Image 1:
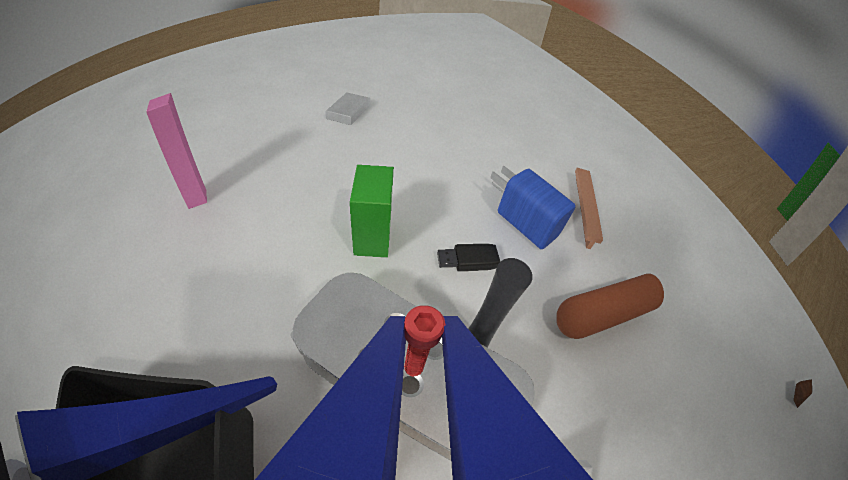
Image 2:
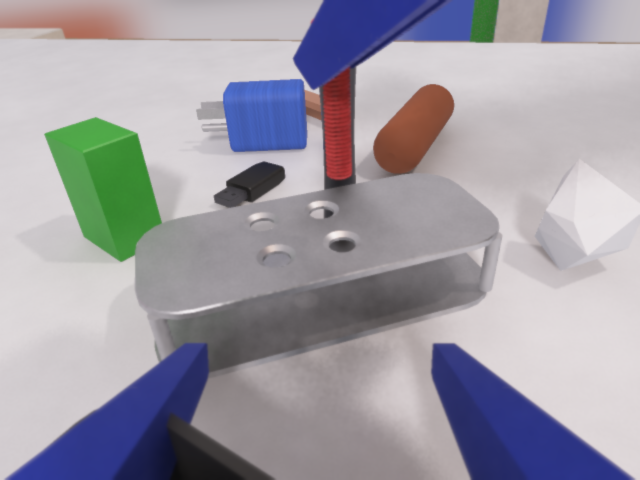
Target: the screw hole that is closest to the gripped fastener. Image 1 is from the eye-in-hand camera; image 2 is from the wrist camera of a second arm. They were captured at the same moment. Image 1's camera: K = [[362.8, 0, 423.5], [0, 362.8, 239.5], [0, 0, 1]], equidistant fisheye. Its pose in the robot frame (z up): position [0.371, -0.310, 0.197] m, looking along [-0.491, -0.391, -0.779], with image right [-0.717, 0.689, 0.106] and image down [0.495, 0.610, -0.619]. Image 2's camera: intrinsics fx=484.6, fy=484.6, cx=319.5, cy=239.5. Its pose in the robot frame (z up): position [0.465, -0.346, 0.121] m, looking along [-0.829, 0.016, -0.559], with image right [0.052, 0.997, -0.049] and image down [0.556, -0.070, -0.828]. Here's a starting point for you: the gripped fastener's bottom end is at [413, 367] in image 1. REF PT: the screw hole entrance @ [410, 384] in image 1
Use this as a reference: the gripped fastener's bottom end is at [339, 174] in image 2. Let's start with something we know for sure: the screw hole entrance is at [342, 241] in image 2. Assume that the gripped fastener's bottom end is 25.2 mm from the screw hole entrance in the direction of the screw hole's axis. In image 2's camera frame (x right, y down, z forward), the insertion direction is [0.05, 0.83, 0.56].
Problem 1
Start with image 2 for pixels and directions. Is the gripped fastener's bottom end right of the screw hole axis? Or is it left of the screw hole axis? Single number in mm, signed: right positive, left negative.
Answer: -0.3

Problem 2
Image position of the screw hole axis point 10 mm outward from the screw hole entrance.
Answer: [341, 215]

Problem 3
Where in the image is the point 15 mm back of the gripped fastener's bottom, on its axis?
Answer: [337, 127]

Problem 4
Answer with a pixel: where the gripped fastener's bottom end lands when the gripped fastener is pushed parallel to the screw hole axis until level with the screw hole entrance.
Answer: [341, 241]

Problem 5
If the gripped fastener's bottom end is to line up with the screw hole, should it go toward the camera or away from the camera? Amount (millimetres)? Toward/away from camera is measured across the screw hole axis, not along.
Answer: 0.3 mm away

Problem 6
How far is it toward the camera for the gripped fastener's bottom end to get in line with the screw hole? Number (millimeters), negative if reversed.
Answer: -0.3

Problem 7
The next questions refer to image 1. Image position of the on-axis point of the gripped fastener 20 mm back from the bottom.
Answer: [418, 350]

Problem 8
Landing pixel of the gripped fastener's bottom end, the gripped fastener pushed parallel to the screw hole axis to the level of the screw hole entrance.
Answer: [409, 384]

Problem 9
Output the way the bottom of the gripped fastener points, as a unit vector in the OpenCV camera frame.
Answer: [-0.10, 0.62, 0.78]
